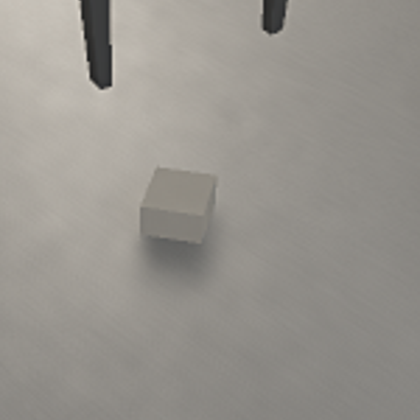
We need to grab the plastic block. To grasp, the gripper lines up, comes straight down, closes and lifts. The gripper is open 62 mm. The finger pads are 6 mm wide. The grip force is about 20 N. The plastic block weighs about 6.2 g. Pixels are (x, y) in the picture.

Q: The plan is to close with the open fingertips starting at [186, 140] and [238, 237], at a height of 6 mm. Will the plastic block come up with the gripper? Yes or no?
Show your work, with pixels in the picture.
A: Way in: clear.
The fingers overlap it by 7 mm from their tips.
They meet a corner or a slope.
That's too steep for friction to hold.
Answer: No
